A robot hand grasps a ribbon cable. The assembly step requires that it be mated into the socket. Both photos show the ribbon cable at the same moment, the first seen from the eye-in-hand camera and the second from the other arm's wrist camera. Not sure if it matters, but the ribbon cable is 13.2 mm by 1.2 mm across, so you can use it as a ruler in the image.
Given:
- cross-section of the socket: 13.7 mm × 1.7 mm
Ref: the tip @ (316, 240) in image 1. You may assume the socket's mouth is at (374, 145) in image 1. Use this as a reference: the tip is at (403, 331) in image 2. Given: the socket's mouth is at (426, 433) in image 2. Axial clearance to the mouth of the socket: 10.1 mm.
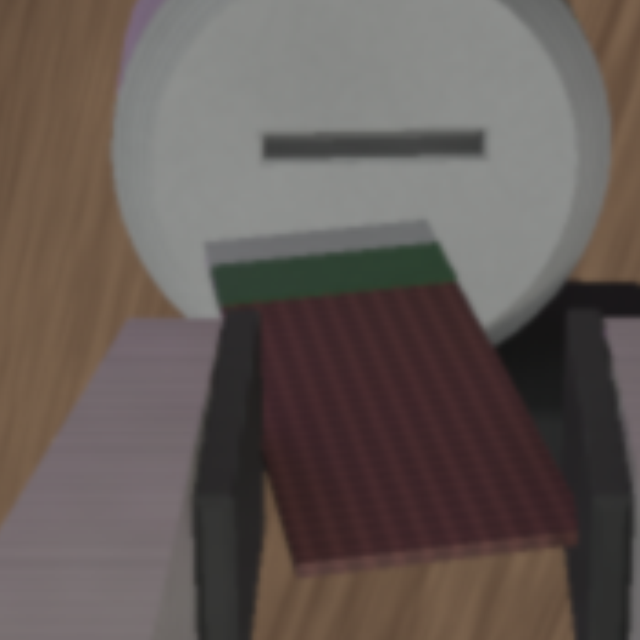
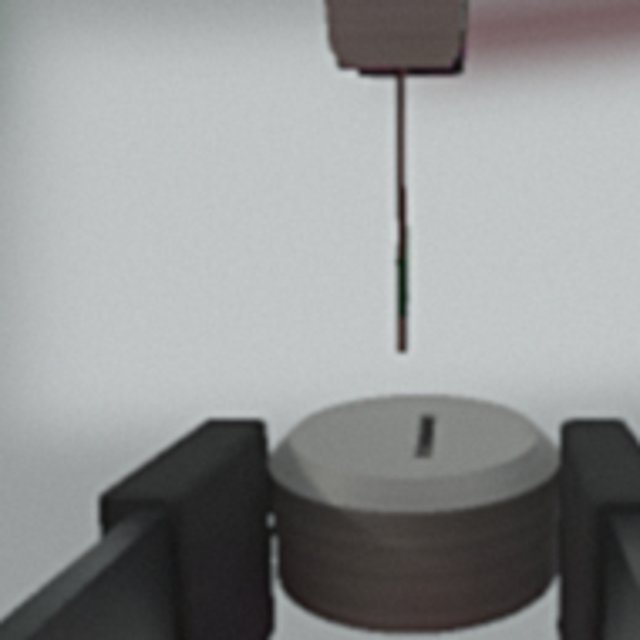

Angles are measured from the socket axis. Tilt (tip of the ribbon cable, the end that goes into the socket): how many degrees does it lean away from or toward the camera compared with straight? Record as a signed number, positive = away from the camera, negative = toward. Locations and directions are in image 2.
6°

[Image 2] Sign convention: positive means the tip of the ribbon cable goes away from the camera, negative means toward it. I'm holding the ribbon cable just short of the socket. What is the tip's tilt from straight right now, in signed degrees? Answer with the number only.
6

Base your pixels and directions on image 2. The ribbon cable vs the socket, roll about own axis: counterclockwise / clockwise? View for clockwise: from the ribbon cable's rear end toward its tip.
Counterclockwise

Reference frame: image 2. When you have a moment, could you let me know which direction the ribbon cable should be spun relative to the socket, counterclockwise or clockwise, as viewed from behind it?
Clockwise

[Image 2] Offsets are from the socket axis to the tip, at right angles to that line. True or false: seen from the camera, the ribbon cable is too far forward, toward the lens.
False

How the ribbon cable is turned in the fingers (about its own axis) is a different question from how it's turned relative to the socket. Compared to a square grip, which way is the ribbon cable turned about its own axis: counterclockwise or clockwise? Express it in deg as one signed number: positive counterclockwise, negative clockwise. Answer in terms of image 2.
+3

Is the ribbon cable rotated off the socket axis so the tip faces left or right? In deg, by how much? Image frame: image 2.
0°

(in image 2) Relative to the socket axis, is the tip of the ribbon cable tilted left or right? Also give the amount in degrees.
0°
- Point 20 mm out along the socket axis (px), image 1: (393, 257)
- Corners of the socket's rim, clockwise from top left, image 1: (263, 135), (485, 130), (484, 156), (264, 161)
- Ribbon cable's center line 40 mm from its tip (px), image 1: (436, 532)
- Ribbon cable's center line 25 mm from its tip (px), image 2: (400, 99)
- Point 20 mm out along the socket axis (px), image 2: (423, 247)
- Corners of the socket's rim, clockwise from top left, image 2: (421, 412), (436, 412), (430, 456), (414, 456)
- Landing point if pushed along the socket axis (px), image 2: (405, 421)
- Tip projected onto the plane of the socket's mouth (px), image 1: (310, 184)

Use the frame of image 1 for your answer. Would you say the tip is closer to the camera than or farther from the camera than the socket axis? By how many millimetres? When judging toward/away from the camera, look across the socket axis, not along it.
Farther, 2 mm
